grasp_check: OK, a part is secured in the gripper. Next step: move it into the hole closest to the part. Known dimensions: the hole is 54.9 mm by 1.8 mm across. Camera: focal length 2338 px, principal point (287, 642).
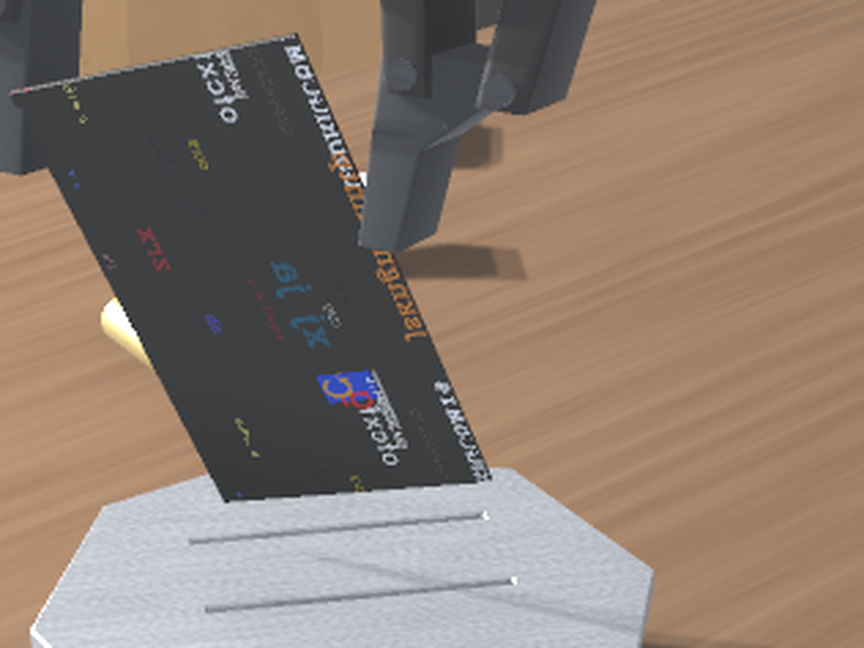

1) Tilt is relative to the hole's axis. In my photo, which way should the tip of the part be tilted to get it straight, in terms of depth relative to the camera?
Toward the camera

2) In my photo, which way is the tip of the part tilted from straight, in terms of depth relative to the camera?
Away from the camera

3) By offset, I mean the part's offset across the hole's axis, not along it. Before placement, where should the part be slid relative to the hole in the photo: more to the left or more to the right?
It should be slid more to the right.

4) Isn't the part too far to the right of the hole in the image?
No

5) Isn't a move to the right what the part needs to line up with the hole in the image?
Yes

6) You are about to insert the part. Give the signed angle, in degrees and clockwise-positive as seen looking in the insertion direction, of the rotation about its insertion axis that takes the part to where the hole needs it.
-33°

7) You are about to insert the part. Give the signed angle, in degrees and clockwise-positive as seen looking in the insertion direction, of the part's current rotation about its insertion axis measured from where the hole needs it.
+33°

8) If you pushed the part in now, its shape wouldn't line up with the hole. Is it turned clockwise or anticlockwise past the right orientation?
It's turned clockwise past it.

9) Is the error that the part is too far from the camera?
Yes

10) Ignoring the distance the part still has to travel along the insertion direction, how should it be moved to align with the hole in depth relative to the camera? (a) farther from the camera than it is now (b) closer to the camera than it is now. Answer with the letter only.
b

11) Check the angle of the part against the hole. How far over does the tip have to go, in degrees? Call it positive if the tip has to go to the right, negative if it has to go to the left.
-22°
